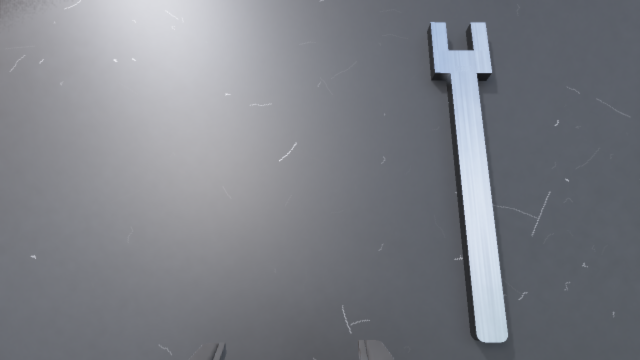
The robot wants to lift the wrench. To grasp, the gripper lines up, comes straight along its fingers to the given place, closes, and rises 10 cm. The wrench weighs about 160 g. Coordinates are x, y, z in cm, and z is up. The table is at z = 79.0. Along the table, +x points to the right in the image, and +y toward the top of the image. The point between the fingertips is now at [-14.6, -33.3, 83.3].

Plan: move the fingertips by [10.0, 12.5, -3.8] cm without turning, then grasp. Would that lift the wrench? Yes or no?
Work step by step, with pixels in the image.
Open fingertips: [445, 88] and [533, 87]
Their height above the table: 0.5 cm
Way in: clear.
The fingers overlap it by 0.5 cm from their tips.
Width at the pads: 1.4 cm
Once gripped, the pads press on it about 5° from head-on.
Weight: about 160 g
Center of mass: [469, 151]
The pads can hold that.
Answer: Yes

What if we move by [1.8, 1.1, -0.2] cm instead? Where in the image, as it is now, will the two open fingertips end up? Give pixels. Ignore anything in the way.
[277, 314] and [403, 312]

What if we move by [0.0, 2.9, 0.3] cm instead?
[229, 263] and [356, 261]

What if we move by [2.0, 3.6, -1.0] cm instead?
[286, 249] and [402, 247]
